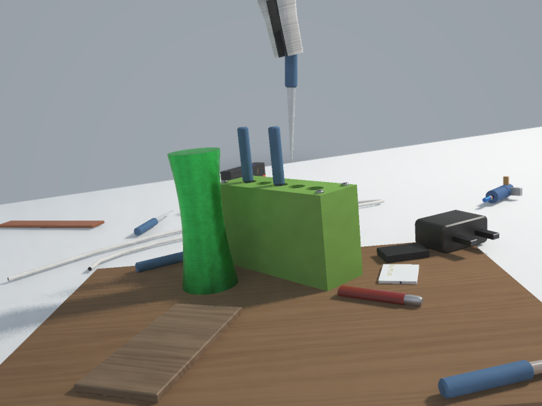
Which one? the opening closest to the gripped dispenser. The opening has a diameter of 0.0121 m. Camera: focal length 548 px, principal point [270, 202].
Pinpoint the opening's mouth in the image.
[296, 186]
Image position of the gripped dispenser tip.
[291, 162]
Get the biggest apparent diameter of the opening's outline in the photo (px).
18 px
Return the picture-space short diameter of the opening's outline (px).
3 px
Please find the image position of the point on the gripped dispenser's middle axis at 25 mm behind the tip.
[291, 124]
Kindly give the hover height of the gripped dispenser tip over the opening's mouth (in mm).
17.0 mm
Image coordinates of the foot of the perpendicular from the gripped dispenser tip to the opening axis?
[294, 161]
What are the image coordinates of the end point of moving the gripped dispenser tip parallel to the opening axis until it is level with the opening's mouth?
[293, 187]
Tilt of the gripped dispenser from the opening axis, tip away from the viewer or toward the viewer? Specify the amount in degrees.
Toward, 2 degrees
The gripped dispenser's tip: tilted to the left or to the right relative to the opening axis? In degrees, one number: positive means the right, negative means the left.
-5
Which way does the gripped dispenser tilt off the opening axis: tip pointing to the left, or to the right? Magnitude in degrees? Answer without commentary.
Left, 5 degrees
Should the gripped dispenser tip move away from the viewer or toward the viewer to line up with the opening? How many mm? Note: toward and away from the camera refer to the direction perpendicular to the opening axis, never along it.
Can't tell exactly from this view: somewhere between 2.0 mm toward and 13.0 mm away. A closer look or another angle would help.
